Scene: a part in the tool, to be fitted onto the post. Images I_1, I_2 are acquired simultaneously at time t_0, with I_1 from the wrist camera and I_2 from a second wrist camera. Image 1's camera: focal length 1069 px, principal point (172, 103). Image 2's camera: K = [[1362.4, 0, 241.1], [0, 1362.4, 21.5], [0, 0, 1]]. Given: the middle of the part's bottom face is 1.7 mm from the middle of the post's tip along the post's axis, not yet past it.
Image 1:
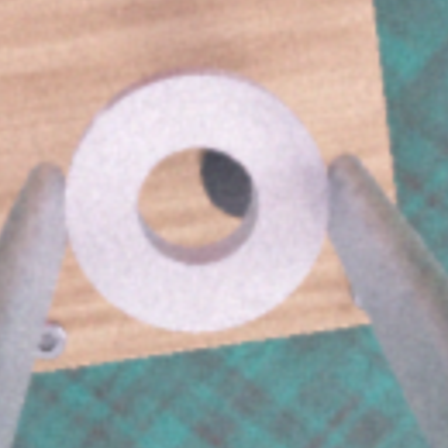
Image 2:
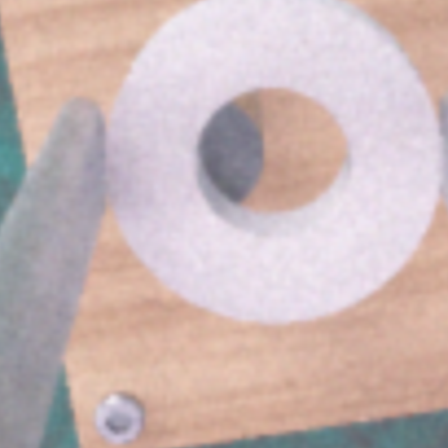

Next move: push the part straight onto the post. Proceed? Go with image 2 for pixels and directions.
No. Move the part 7.0 mm to the left and 1.7 mm further from the camera. Then push it straight on.
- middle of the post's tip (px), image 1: (249, 172)
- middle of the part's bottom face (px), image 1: (194, 190)
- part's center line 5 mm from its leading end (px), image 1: (196, 201)
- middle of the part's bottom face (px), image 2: (273, 142)
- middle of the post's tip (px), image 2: (201, 156)
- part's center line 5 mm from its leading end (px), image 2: (272, 157)
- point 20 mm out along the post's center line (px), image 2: (196, 222)
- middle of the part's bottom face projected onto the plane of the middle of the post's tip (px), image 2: (272, 137)
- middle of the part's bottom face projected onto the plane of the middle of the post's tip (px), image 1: (193, 186)
